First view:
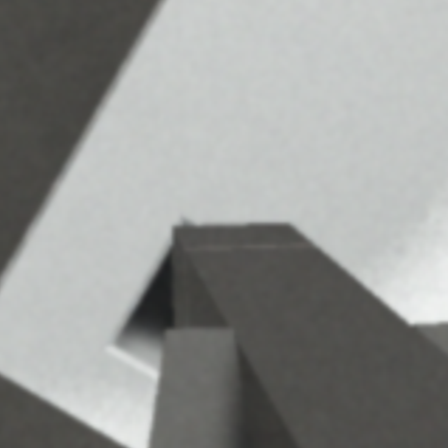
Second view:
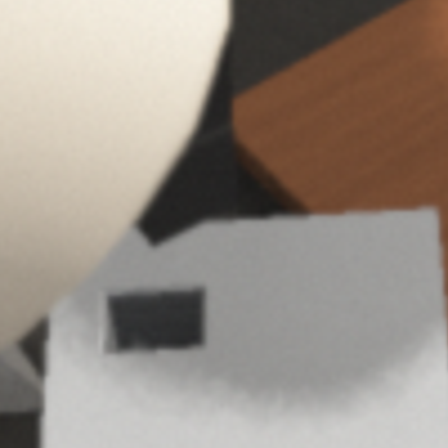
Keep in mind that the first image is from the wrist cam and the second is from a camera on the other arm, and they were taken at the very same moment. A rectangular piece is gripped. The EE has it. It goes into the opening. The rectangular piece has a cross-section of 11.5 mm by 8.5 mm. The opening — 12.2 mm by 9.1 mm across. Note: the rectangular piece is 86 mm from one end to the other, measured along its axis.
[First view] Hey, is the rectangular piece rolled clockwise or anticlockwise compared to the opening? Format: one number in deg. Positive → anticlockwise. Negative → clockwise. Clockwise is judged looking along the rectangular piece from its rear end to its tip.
31.6

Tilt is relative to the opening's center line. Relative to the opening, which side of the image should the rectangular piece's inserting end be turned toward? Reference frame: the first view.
Right

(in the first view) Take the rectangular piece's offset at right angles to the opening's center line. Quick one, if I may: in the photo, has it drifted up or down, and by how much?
Up, 4.8 mm

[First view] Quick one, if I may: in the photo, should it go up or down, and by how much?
Down, 4.8 mm

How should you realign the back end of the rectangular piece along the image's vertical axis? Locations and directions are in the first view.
Tilt it down

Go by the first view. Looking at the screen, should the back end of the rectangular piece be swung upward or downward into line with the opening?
downward

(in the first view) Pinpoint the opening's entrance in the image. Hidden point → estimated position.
(194, 312)

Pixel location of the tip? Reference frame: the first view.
(232, 302)

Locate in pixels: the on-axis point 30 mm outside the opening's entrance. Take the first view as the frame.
(204, 393)

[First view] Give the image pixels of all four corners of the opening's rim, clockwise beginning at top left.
(183, 224), (278, 278), (205, 400), (111, 346)

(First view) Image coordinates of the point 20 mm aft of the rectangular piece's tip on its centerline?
(261, 349)

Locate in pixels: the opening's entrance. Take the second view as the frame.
(153, 318)

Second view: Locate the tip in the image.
(176, 202)

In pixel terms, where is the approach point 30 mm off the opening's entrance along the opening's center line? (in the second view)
(122, 161)

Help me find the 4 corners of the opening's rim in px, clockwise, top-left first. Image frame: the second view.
(105, 293), (202, 286), (202, 345), (102, 351)

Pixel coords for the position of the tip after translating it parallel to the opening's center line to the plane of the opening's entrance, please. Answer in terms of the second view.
(195, 313)

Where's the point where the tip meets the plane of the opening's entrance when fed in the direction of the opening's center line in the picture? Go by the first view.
(221, 256)
